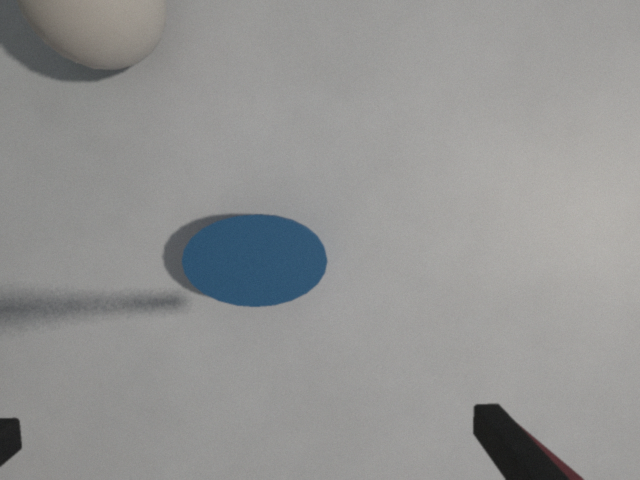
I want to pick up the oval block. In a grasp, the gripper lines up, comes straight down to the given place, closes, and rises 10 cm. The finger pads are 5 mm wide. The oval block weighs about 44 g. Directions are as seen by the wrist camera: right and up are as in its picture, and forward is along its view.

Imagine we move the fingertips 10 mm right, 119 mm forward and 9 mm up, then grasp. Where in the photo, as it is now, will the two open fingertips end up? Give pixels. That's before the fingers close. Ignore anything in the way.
[212, 304] and [405, 300]

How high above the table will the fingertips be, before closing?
10 mm

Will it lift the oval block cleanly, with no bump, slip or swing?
No

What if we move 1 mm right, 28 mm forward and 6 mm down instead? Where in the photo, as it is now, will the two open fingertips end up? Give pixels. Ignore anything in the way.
[96, 407] and [440, 397]

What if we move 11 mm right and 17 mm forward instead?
[108, 402] and [487, 391]

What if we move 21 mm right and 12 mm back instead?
[84, 462] and [598, 445]

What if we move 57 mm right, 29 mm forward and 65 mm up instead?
[286, 167] and [623, 162]

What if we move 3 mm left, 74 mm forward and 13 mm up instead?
[149, 313] and [397, 307]

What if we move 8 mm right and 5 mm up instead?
[57, 411] and [506, 398]
